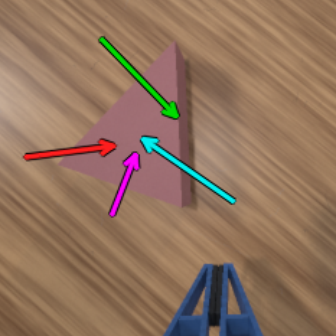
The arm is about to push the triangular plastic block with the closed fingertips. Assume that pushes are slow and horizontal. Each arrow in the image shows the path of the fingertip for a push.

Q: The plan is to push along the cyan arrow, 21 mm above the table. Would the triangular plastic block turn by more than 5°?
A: Yes.
